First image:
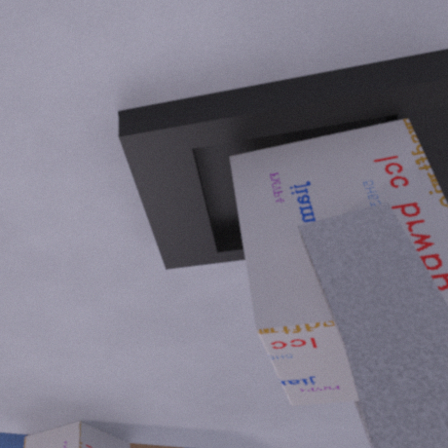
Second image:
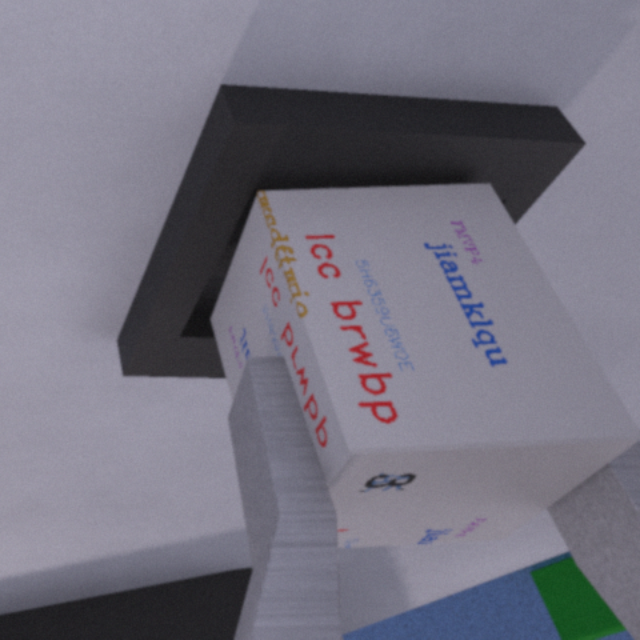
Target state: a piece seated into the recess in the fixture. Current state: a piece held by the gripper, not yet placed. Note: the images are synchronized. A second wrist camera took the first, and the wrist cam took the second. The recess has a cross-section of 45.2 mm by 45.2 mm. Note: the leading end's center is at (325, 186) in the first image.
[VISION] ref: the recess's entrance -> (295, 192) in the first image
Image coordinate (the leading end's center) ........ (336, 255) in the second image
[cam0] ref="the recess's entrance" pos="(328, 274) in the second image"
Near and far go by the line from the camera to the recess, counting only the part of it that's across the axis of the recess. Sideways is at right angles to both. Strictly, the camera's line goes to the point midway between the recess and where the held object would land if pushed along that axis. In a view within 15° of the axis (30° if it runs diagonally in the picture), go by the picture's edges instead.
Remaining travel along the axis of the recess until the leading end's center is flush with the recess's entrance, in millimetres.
0.9 mm

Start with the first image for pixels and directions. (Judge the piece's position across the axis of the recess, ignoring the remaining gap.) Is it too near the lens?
Yes

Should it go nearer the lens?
No

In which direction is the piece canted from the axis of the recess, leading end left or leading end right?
Right

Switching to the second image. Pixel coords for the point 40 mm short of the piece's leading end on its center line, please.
(426, 475)

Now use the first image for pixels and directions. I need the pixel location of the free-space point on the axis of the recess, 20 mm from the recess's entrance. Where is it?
(315, 261)

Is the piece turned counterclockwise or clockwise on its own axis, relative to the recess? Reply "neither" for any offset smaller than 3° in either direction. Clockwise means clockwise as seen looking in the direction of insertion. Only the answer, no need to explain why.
Counterclockwise

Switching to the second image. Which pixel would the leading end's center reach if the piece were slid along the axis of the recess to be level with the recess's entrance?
(335, 251)

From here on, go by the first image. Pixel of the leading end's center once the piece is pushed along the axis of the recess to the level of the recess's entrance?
(324, 184)

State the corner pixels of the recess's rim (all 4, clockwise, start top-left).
(191, 148), (398, 114), (387, 231), (217, 252)

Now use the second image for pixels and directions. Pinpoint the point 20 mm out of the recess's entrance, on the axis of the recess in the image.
(367, 369)

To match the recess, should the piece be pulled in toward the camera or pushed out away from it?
Pushed out
